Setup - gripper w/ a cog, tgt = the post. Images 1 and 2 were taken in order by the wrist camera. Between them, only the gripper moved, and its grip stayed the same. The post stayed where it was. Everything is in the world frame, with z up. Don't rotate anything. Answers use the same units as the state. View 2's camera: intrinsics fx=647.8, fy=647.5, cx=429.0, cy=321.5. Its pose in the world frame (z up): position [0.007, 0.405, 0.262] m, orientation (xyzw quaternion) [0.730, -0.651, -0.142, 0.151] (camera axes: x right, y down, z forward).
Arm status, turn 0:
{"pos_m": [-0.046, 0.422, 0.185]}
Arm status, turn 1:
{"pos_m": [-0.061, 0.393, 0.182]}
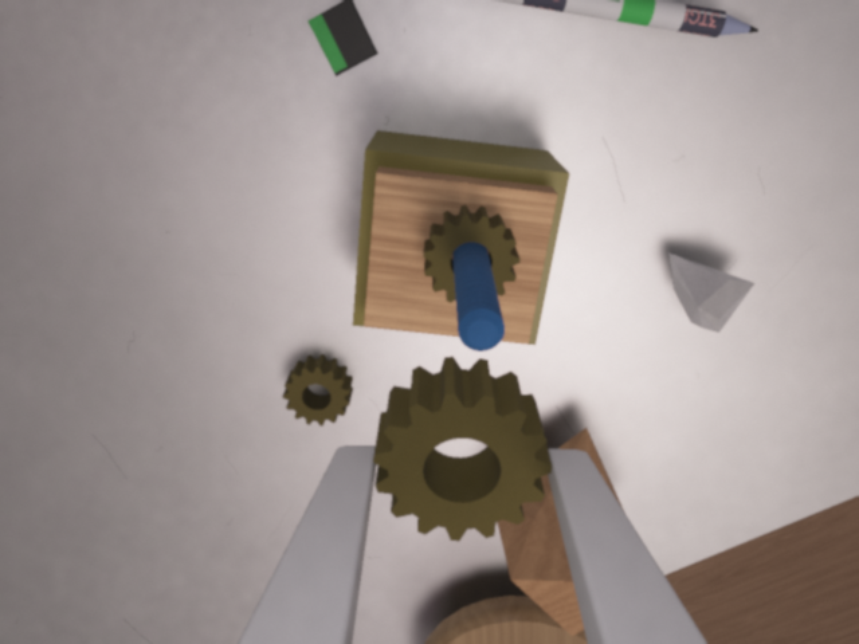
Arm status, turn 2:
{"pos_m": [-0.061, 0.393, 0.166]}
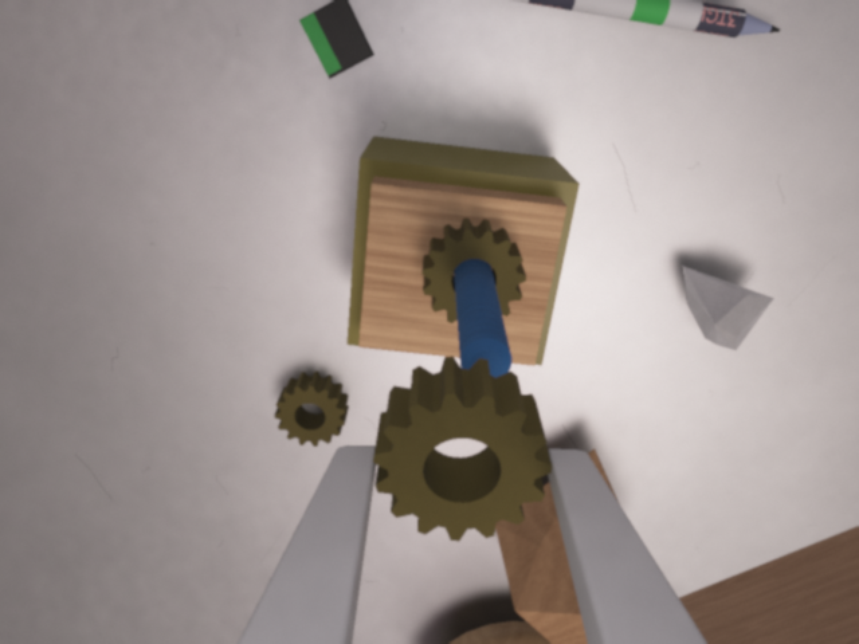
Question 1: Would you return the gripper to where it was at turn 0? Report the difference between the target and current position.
[0.015, 0.029, 0.019]
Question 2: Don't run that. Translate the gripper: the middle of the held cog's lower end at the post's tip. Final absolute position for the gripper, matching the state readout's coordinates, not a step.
[-0.058, 0.387, 0.145]
